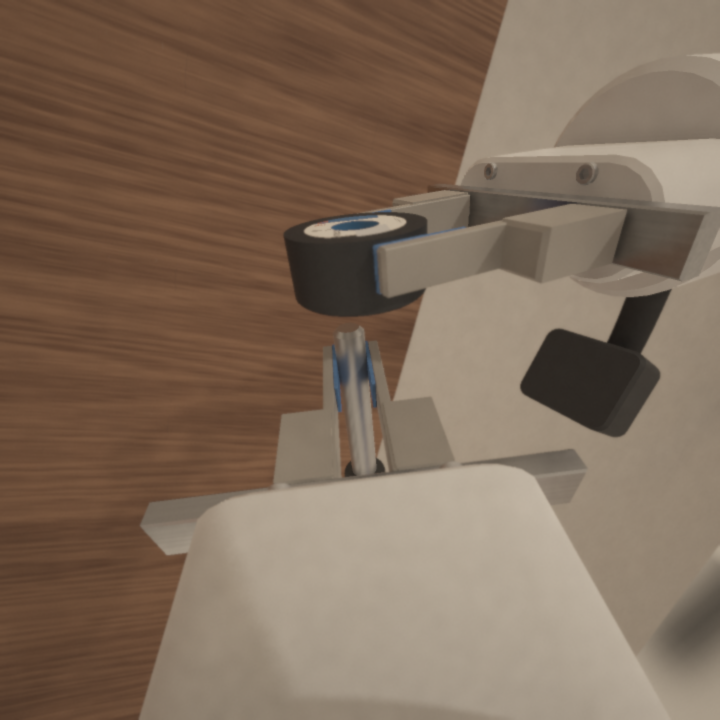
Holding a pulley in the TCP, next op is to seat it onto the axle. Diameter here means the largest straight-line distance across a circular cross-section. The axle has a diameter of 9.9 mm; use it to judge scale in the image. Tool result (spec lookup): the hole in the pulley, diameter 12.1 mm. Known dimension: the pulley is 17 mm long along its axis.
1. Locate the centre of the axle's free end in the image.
(347, 327)
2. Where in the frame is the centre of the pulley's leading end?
(360, 290)
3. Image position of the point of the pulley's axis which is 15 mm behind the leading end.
(355, 233)
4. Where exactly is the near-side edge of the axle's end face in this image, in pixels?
(348, 332)
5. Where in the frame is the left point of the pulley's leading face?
(296, 297)
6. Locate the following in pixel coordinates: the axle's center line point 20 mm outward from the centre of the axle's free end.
(340, 264)
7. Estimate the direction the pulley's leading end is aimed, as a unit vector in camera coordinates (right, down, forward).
[0.09, 0.85, 0.52]
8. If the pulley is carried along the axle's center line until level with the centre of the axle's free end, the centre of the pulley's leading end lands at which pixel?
(365, 337)
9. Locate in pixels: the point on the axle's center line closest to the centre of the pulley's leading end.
(342, 283)
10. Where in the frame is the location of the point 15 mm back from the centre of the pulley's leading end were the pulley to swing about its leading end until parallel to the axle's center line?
(355, 233)
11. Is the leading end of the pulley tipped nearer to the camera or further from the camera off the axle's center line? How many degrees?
0.0°
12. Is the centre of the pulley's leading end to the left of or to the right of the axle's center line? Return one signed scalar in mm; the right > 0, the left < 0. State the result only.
4.8
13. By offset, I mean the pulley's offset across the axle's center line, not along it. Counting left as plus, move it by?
4.8 mm
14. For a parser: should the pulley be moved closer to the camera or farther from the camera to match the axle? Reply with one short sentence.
It should be moved farther from the camera.
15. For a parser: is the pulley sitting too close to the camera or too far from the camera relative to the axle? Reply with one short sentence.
It is too close to the camera.
